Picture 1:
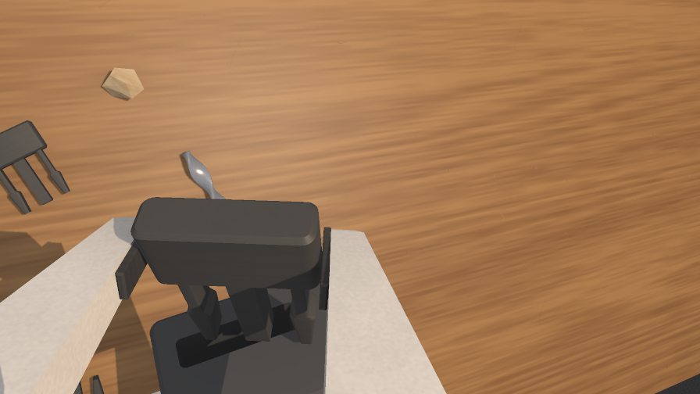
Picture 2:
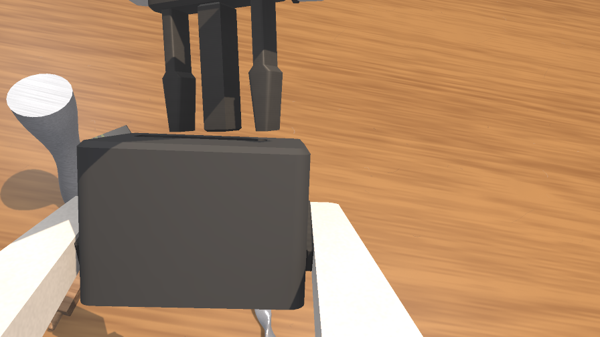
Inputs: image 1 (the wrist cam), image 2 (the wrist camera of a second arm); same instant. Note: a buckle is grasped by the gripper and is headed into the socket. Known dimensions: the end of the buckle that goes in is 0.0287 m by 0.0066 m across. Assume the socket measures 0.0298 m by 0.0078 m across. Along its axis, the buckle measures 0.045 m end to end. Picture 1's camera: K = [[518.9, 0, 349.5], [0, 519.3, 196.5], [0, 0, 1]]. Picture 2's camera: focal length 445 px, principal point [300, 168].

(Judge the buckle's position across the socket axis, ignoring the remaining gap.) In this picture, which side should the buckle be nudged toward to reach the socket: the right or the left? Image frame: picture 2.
It should be nudged toward the left.
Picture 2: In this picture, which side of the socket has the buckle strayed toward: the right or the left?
It has strayed toward the right.
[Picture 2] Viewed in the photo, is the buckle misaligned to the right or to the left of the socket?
Right
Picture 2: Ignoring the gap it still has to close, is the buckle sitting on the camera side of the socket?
Yes
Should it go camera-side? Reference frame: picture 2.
No.
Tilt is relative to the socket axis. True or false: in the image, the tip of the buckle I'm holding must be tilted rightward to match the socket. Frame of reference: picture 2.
False
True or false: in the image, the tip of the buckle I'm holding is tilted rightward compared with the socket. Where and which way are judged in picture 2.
True
